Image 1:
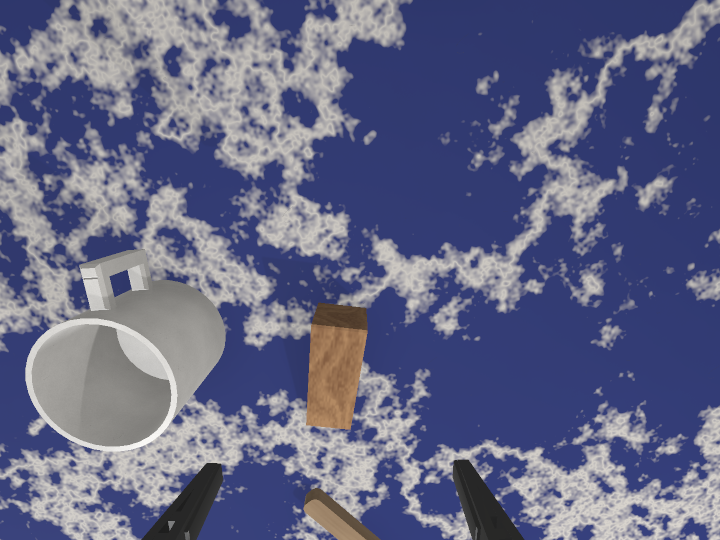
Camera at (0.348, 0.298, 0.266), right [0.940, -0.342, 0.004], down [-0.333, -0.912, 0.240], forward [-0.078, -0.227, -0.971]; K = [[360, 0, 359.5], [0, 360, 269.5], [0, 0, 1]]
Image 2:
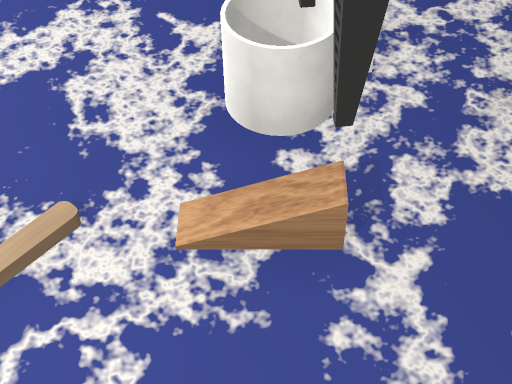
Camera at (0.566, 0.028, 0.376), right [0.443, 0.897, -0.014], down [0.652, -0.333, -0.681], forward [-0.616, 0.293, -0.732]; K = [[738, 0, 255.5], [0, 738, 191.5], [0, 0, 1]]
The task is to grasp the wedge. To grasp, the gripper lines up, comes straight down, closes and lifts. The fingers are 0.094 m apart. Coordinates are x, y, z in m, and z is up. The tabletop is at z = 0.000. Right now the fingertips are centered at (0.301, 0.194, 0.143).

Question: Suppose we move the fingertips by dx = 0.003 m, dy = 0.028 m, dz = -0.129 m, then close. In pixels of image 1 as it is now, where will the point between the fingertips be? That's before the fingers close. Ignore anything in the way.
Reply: (337, 302)

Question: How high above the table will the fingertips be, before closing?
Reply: 0.014 m

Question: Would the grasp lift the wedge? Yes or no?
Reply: No
